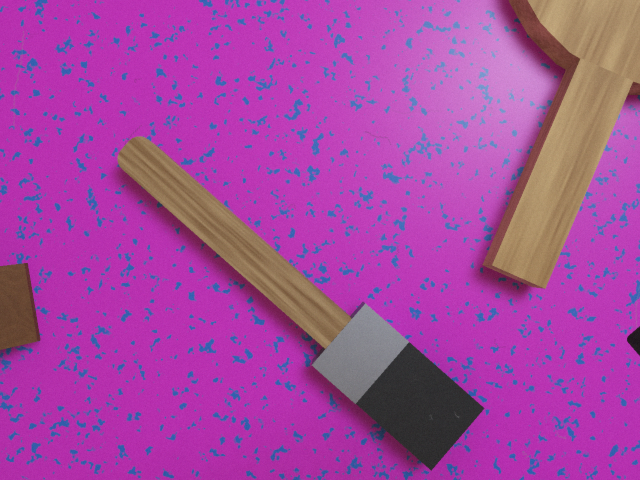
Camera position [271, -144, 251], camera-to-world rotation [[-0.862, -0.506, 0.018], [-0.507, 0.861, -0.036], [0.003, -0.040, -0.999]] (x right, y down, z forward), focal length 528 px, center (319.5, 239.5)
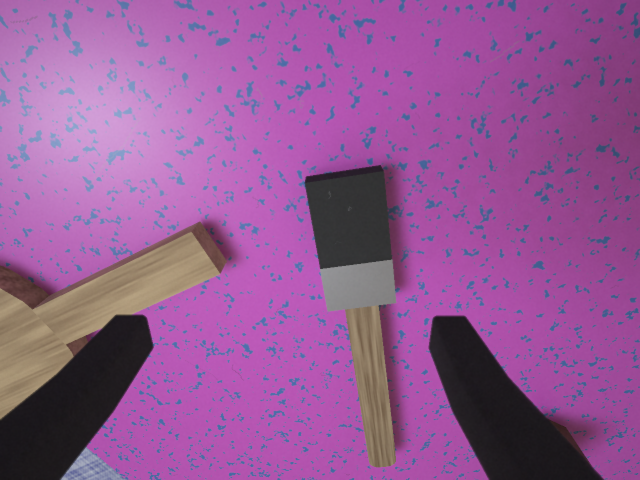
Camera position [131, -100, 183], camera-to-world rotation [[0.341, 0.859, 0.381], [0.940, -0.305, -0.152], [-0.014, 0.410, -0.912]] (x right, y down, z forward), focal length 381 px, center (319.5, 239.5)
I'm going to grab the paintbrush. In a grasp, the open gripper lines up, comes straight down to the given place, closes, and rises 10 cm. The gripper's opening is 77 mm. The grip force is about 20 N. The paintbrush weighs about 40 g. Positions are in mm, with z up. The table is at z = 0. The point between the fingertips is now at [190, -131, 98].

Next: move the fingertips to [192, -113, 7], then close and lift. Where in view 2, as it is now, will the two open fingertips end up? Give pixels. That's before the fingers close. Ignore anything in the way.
[263, 206] and [422, 206]

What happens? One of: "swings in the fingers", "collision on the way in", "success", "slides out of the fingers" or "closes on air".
success

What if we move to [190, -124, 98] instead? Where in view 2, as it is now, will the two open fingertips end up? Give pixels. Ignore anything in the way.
[175, 325] and [458, 325]

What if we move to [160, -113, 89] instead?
[166, 203] and [464, 202]

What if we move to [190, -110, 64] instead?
[243, 255] and [466, 255]

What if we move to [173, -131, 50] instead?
[180, 216] and [387, 216]

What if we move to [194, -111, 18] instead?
[266, 218] and [433, 217]

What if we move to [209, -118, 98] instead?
[222, 369] and [489, 370]

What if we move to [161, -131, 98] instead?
[90, 242] and [403, 242]

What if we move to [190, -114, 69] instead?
[230, 265] and [459, 266]
